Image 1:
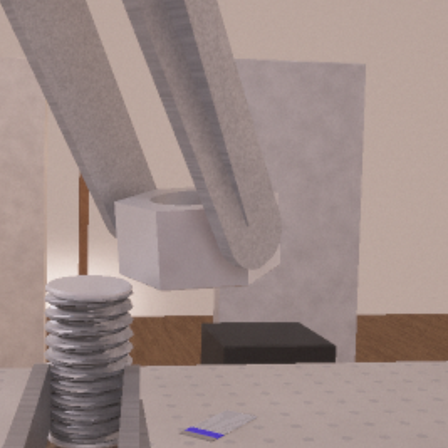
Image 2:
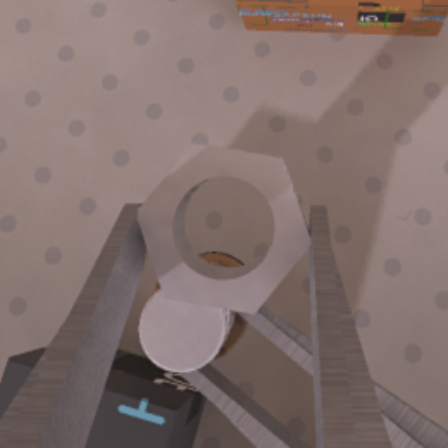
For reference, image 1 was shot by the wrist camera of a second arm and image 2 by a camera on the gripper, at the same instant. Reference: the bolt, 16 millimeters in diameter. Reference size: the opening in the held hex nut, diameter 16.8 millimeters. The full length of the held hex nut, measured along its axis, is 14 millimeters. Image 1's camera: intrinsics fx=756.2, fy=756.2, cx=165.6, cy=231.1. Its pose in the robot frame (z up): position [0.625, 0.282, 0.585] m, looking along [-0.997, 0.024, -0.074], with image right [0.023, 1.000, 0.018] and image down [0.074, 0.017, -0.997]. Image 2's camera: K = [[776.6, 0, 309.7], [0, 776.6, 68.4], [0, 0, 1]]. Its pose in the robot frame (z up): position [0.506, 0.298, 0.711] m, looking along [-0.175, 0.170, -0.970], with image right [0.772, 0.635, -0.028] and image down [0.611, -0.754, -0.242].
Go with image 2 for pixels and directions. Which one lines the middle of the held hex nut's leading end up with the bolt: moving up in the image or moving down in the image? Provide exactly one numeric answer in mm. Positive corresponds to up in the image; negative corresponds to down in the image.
-19
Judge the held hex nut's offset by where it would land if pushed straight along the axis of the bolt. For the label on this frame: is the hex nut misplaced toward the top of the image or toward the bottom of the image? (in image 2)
Top
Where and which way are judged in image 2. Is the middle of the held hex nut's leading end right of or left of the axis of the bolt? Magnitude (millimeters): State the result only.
8 mm right
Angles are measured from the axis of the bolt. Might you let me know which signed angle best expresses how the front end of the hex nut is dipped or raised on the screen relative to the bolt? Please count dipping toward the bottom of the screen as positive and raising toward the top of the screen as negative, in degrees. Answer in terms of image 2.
-5°
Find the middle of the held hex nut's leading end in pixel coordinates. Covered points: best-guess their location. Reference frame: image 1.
[199, 270]
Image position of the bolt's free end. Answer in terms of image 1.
[89, 283]
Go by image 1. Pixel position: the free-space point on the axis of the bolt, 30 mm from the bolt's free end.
[89, 111]
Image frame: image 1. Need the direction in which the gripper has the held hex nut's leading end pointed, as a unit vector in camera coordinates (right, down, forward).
[0.06, 0.98, 0.20]
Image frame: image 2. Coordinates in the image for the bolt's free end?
[181, 327]
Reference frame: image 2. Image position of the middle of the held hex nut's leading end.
[230, 220]
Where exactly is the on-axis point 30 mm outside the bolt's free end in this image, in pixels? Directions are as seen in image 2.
[153, 355]
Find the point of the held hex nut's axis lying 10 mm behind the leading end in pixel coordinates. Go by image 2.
[225, 225]
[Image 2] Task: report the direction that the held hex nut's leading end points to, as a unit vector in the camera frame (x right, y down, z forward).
[-0.02, 0.10, 0.99]
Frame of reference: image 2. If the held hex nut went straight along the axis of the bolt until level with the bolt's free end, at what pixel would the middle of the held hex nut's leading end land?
[231, 220]
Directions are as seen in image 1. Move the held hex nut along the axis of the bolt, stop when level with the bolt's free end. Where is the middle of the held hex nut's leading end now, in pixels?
[199, 278]
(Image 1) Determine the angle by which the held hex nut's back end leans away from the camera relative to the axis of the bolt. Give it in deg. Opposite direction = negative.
-3
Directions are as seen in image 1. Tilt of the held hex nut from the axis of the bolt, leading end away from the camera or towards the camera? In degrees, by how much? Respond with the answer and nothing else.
3° away
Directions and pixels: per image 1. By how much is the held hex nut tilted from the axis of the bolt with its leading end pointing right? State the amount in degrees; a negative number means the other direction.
4
